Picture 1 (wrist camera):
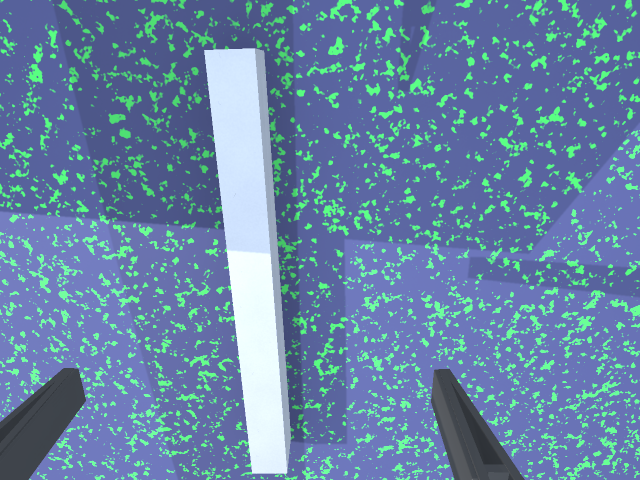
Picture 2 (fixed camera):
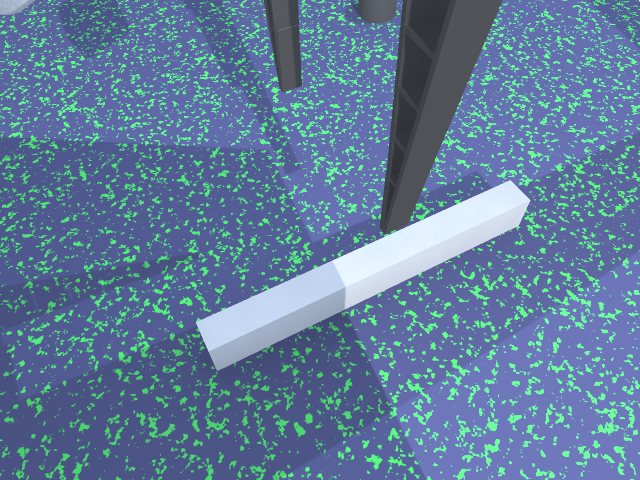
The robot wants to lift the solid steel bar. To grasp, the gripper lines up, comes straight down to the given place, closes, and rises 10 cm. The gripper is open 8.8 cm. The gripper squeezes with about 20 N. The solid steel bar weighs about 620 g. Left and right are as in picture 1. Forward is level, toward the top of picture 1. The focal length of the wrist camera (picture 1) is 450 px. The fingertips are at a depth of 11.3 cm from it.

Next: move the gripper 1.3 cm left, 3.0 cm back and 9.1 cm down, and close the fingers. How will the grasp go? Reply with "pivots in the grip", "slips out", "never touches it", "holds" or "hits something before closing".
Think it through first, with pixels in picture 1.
Open fingertips: [167, 309] and [357, 309]
Their height above the table: 0.7 cm
Way in: clear.
The fingers overlap it by 1.6 cm from their tips.
Width at the pads: 1.7 cm
Once gripped, the pads press on it head-on.
Weight: about 620 g
Center of mass: [257, 287], 1.4 cm horizontally from the middle of where it's gripped
The pads can hold that.
Answer: holds

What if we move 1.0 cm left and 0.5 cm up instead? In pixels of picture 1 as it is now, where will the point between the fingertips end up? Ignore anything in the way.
[213, 398]

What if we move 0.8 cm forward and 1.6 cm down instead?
[263, 324]
